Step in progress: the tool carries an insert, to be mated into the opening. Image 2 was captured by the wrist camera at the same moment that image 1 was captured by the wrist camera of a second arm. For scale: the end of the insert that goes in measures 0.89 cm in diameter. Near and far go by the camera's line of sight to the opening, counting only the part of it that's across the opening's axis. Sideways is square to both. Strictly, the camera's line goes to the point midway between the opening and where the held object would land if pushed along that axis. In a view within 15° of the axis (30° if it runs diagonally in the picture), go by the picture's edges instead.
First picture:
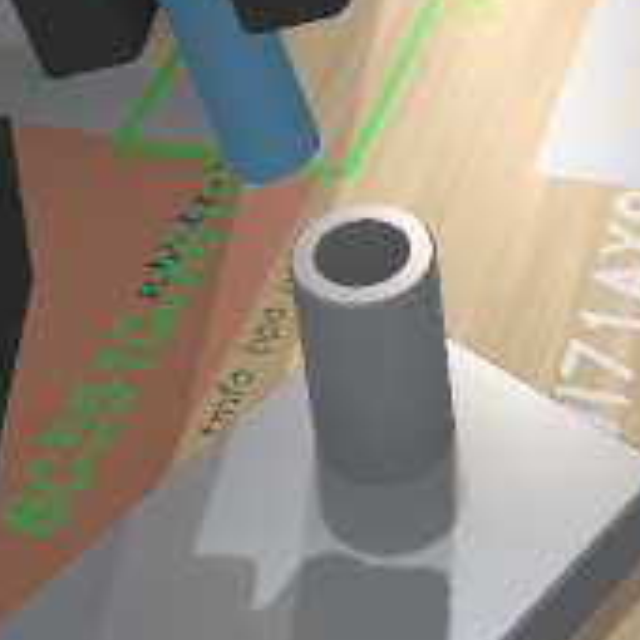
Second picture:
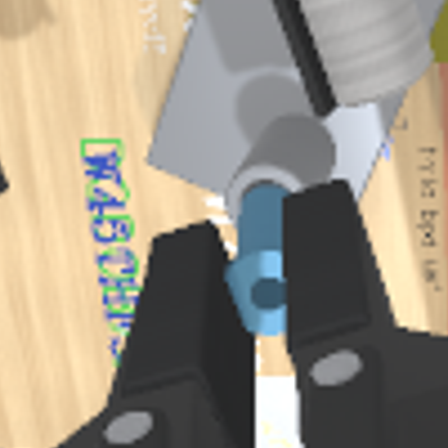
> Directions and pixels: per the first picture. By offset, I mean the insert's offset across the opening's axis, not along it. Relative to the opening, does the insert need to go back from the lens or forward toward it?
Back from the lens, 3.9 mm.
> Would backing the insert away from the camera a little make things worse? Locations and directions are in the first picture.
No
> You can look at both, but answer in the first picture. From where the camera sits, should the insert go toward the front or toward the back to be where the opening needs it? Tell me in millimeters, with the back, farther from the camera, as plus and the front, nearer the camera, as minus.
+3.9 mm
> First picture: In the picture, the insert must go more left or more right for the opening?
More right
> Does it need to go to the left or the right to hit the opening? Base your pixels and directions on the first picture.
right
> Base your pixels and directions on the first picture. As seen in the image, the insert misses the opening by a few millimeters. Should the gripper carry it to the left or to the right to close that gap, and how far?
To the right, 6.8 mm
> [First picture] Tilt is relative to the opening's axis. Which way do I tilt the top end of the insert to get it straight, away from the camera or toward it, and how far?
Toward the camera, 5 degrees
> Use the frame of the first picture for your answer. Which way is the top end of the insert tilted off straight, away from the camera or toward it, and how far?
Away from the camera, 5 degrees
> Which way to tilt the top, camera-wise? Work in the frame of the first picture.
Toward the camera.
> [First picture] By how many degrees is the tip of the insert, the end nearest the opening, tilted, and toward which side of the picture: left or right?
11° to the right
